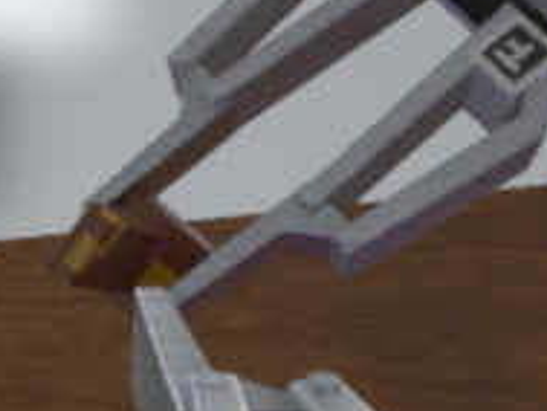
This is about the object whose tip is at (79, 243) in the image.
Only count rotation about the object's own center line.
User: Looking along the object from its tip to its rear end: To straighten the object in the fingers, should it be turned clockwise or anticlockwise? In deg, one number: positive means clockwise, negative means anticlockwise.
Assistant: 8
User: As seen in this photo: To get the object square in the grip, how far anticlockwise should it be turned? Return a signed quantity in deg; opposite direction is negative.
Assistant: -8
